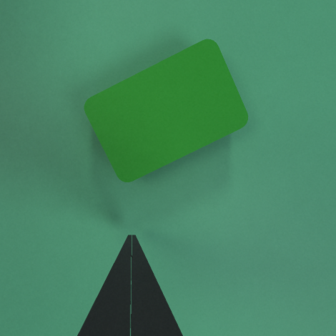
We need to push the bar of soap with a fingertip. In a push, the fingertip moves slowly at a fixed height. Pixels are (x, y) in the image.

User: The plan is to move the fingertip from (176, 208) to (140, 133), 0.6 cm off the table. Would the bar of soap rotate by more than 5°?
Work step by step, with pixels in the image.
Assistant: In the image, it goes mostly up.
The center of mass is at (163, 115).
The push's line passes left of the center of mass.
Pushing up, left of the center of mass, turns it clockwise.
Answer: Yes
